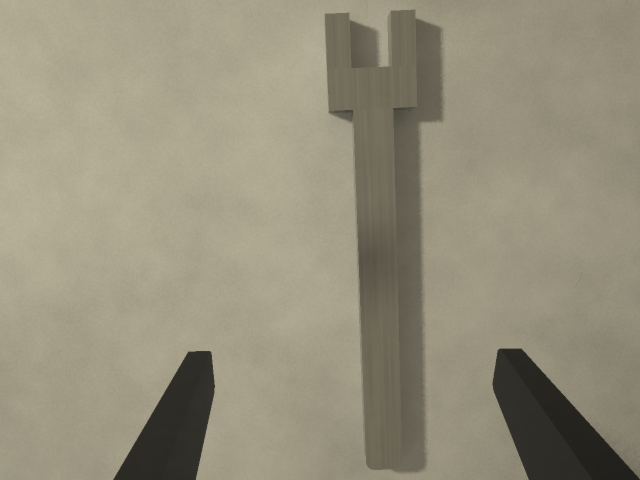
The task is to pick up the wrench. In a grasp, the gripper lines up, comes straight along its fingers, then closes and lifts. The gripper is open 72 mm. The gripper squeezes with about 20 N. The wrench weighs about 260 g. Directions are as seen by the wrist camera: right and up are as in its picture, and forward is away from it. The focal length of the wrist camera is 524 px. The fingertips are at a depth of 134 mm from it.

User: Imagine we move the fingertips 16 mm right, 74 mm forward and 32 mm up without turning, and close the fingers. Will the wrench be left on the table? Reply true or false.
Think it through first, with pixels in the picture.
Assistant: Open fingertips: [292, 241] and [473, 240]
Their height above the table: 18 mm
Way in: clear.
Between the pads: nothing. They close 7 mm short of it.
Answer: true

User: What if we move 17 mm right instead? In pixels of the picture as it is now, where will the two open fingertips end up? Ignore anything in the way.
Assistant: [278, 369] and [559, 366]

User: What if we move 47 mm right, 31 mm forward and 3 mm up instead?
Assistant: [382, 333] and [610, 331]

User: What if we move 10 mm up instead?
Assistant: [212, 329] and [495, 327]

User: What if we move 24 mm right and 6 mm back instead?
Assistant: [307, 375] and [602, 373]

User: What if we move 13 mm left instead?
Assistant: [160, 368] and [442, 366]

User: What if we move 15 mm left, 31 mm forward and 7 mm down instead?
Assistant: [184, 368] and [413, 366]
